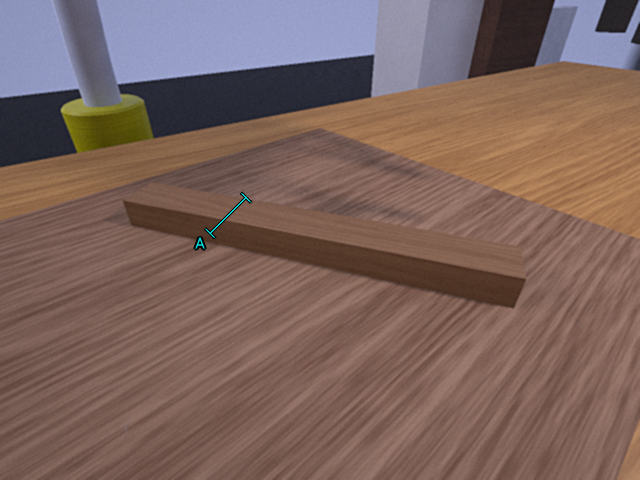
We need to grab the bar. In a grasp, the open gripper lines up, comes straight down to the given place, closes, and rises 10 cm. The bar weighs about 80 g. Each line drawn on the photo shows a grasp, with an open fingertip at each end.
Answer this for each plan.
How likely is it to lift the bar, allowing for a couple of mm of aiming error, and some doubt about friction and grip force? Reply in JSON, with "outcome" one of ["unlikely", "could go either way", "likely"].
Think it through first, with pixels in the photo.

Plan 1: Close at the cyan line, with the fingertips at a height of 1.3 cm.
Open fingertips: [210, 233] and [245, 197]
Way in: clear.
The fingers overlap it by 0.6 cm from their tips.
Width at the pads: 2.8 cm
Once gripped, the pads press on it head-on.
Weight: about 80 g
Center of mass: [302, 234], 5.1 cm horizontally from the middle of where it's gripped
The pads can hold that.
Answer: {"outcome": "likely"}
